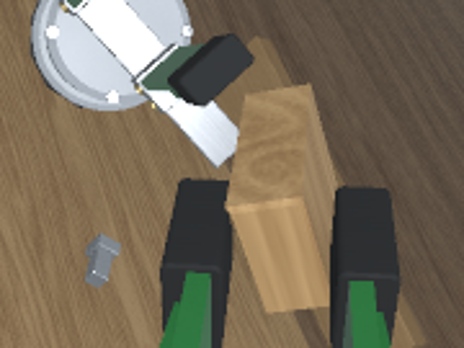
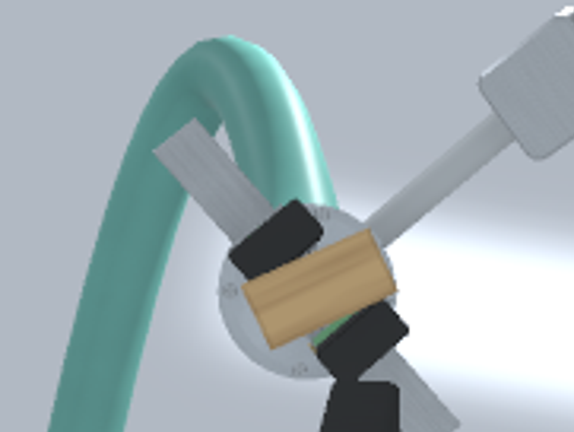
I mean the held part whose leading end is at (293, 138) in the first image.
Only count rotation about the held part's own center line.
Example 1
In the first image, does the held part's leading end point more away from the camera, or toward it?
Away
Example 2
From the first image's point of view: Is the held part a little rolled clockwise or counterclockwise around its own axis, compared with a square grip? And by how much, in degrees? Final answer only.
Counterclockwise, 16°
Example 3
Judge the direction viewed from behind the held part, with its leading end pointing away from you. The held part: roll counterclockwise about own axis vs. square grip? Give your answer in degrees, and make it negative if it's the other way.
16
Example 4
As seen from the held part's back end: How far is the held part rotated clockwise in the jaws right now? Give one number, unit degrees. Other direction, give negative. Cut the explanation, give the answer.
-16
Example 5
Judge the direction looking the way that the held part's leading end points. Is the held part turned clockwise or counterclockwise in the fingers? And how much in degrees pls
Counterclockwise, 16°
